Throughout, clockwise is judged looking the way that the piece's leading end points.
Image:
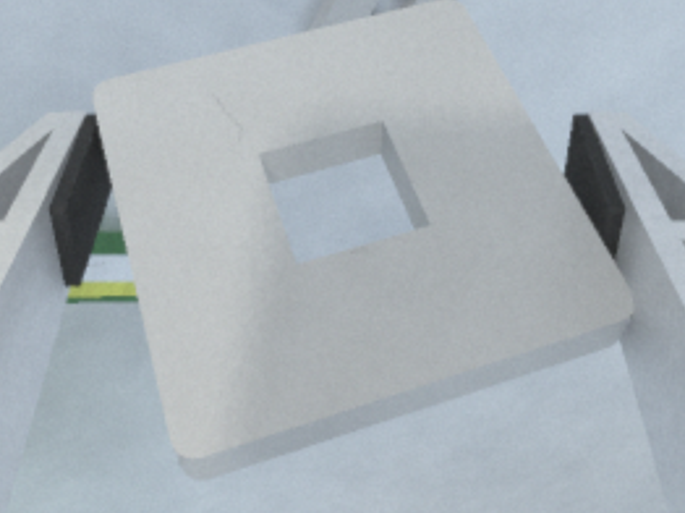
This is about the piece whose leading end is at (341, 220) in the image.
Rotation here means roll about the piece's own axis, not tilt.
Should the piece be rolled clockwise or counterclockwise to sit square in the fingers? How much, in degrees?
18° clockwise

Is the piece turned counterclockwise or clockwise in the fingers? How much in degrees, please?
18° counterclockwise
